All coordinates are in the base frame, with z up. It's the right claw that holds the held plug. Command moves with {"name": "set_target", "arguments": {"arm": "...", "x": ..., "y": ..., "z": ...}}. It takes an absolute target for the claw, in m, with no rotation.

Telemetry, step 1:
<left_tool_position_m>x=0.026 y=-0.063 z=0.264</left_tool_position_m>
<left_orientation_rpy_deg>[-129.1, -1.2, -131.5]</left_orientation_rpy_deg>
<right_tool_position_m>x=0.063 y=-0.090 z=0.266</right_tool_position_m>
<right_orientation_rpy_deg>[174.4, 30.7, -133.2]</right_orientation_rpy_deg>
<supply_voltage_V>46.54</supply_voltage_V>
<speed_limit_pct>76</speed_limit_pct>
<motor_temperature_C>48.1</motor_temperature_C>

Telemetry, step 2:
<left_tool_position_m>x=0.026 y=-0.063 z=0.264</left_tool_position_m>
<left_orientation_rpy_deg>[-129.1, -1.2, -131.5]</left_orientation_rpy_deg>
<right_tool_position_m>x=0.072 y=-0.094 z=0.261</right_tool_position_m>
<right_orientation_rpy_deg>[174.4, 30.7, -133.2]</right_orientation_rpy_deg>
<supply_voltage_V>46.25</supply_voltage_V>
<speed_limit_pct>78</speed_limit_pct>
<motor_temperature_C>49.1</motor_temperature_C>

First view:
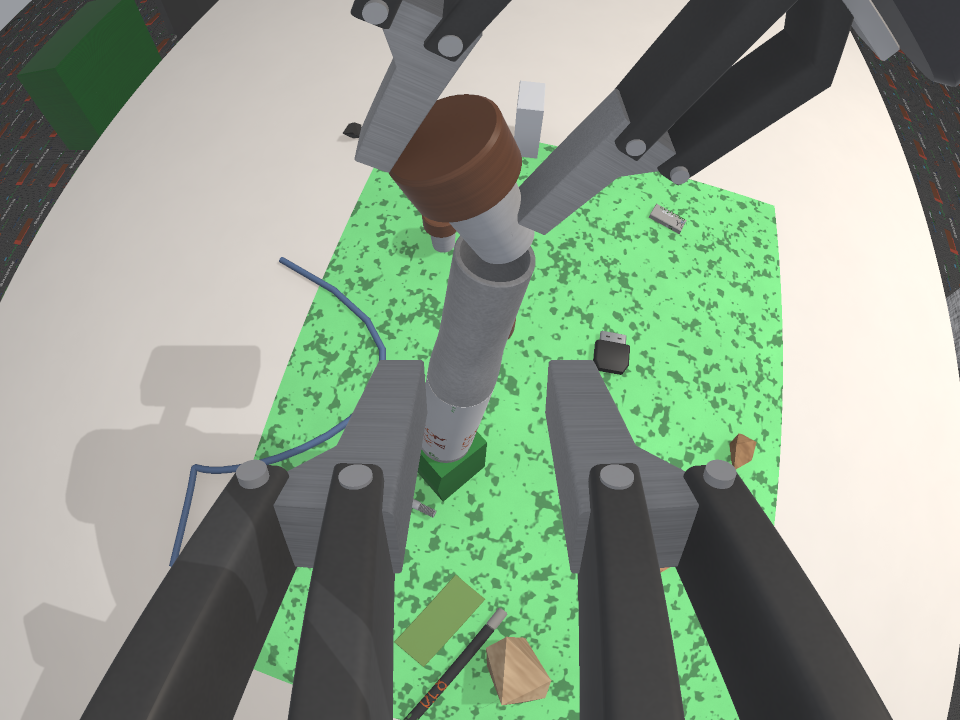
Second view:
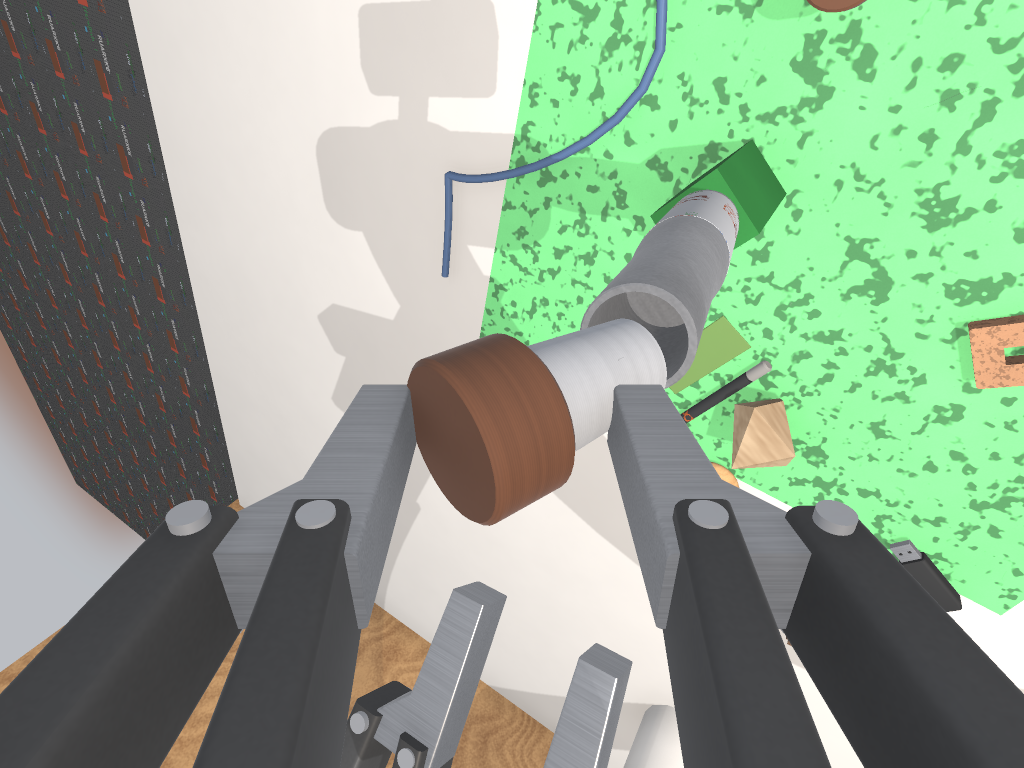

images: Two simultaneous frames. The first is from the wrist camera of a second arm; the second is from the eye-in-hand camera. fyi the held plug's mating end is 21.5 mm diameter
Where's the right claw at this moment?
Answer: x=0.072 y=-0.094 z=0.261

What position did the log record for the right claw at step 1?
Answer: x=0.063 y=-0.090 z=0.266

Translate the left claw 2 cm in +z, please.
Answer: {"name": "set_target", "arguments": {"arm": "left", "x": 0.026, "y": -0.063, "z": 0.284}}
